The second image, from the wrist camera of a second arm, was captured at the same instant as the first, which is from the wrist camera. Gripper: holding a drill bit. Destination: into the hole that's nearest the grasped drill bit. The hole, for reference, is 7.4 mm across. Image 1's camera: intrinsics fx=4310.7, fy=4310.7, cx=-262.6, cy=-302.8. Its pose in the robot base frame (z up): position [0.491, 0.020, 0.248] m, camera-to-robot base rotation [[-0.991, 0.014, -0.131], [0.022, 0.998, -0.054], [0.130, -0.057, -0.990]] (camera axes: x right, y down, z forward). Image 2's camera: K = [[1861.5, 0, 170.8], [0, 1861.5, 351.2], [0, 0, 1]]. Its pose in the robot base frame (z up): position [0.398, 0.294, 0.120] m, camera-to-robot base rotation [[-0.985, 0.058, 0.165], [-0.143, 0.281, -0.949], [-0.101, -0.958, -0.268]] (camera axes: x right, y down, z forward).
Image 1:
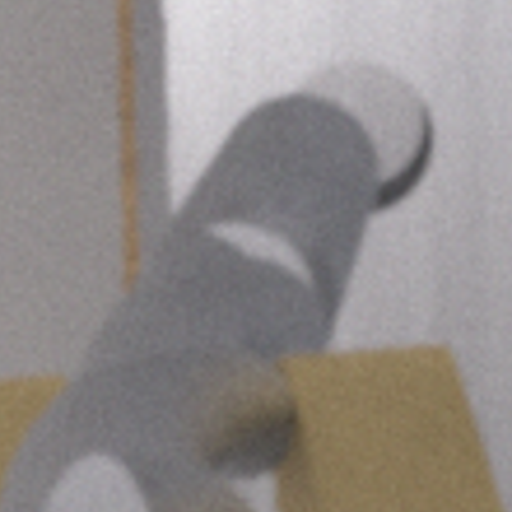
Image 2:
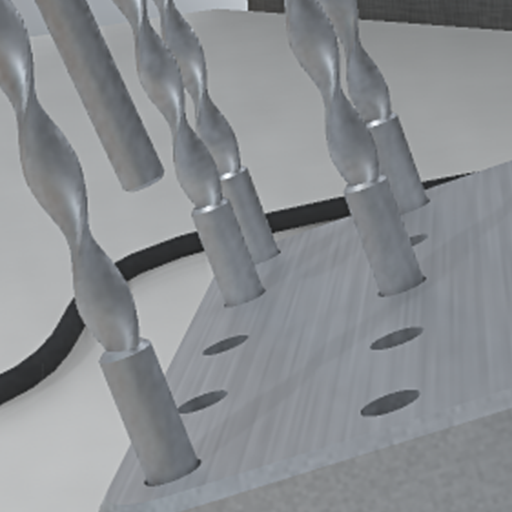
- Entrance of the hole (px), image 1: [355, 137]
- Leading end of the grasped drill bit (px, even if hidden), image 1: [300, 171]
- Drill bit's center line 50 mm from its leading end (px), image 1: [205, 365]
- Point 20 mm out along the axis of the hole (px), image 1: [357, 160]
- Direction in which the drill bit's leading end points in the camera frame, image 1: [0.19, -0.01, 0.98]
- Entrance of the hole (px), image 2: [225, 345]
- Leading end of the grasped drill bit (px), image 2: [145, 184]
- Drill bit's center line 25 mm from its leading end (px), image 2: [72, 26]
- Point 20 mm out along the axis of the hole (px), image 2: [177, 220]
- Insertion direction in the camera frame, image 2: [0.36, 0.91, 0.22]
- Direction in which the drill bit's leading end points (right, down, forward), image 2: [0.41, 0.87, 0.26]
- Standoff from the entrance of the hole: 26.6 mm
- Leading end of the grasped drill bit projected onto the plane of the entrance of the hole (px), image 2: [210, 350]
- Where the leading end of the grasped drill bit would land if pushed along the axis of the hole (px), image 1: [304, 139]
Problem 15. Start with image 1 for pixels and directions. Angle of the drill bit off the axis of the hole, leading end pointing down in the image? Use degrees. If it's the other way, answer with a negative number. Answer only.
-3
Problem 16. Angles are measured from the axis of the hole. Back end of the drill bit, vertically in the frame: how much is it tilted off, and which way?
3°, down
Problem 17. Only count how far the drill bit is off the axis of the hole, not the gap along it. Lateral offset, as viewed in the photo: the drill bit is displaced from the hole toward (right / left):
Left
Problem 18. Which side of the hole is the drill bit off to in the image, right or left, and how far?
Left, 2.4 mm
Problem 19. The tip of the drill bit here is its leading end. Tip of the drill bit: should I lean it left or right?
Left.
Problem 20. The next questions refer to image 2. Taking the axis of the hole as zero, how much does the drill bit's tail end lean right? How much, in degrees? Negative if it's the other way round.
-4
